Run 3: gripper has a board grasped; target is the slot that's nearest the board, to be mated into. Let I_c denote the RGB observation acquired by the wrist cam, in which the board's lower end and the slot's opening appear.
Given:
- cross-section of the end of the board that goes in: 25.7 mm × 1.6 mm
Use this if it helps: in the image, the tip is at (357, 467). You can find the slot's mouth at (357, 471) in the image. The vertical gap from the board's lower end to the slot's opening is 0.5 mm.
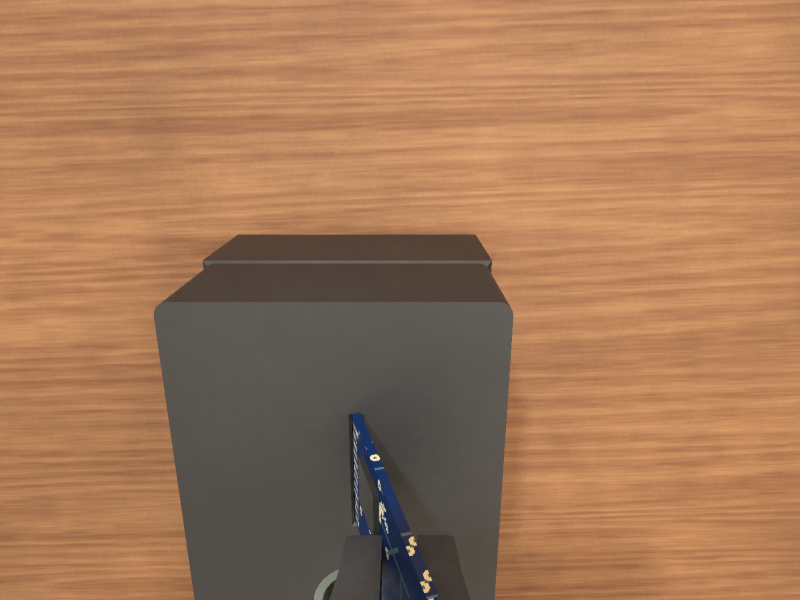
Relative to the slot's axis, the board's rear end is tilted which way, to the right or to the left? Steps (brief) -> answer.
Tip at (357, 467)
30 mm back along its center line: (396, 577)
If it were straight, that would be at (343, 580)
The difference has a component of 52.3 px to the right
At about 6.33 px/mm, that's 52.3 / 6.33 = 8.3 mm
Its rear end leans asin(8.3 / 30) = 16° that way, so its tip points to the left
Answer: right
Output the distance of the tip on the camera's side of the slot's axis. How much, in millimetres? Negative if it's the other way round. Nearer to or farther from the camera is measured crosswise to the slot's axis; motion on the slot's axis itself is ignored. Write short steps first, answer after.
Tip at (357, 467), slot at (357, 471)
Gap along the axis ≈ 0.5 mm
Pushed straight in, it lands at (357, 466)
Its miss has a component of 5.9 px nearer to the camera
Scale that way ≈ 4.11 px/mm
Offset = 5.9 / 4.11 = 1.4 mm
Answer: +1.4
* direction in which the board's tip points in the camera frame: [-0.28, -0.31, 0.91]
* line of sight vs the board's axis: 37°
